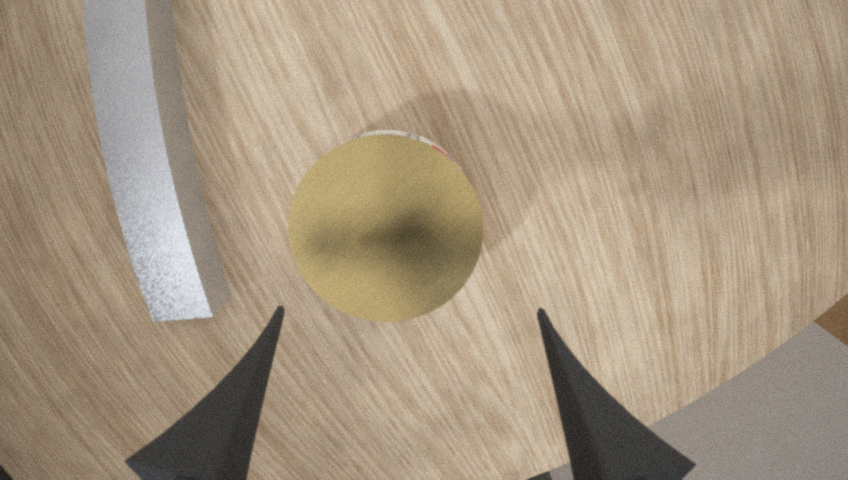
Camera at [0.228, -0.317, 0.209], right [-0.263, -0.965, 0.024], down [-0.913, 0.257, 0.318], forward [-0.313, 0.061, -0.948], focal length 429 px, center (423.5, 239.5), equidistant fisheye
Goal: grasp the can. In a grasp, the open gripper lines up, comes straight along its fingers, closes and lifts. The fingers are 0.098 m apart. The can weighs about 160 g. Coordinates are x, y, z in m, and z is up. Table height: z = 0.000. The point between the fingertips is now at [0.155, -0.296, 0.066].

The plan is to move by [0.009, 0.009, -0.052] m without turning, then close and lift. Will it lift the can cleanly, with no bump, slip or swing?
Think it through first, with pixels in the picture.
Open fingertips: [290, 248] and [490, 251]
Their height above the table: 0.015 m
Way in: clear.
The fingers overlap it by 0.022 m from their tips.
Width at the pads: 0.080 m
Once gripped, the pads press on it about 20° from head-on.
Weight: about 160 g
Center of mass: [386, 223]
The pads can hold that.
Answer: Yes.
